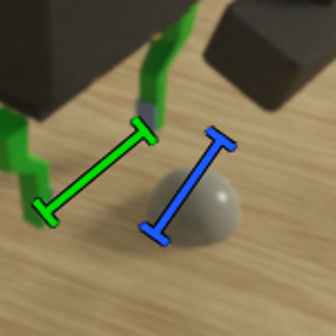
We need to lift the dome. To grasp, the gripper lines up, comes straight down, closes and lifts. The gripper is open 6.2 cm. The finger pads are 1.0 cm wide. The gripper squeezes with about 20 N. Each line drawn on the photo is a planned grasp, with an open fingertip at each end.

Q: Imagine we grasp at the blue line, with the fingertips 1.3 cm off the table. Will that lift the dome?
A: No.
